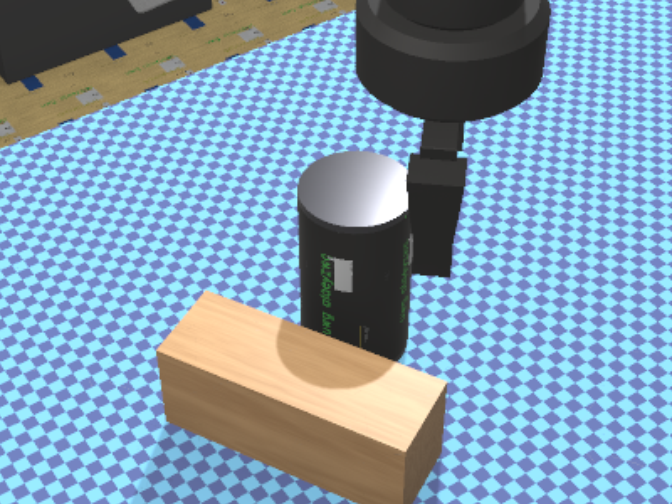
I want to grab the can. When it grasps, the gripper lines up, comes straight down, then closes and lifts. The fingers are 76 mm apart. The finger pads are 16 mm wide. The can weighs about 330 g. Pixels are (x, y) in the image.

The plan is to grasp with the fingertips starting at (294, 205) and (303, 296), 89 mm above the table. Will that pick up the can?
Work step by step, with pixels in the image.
Way in: clear.
The fingers overlap it by 33 mm from their tips.
They meet a corner or a slope.
That's too steep for friction to hold.
Answer: No
